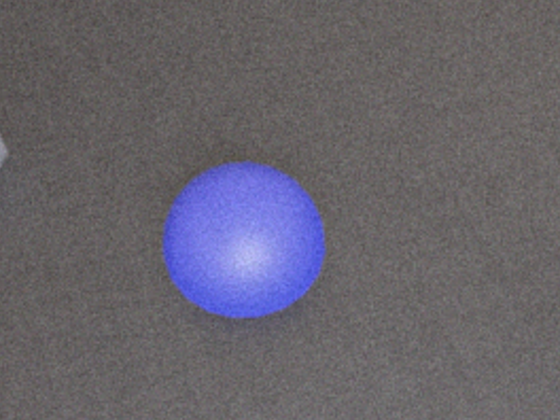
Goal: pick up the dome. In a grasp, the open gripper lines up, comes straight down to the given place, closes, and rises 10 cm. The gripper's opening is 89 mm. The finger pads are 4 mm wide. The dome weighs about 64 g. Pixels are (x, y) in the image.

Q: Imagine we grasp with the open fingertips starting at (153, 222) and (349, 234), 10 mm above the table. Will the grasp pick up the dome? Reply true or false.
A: true
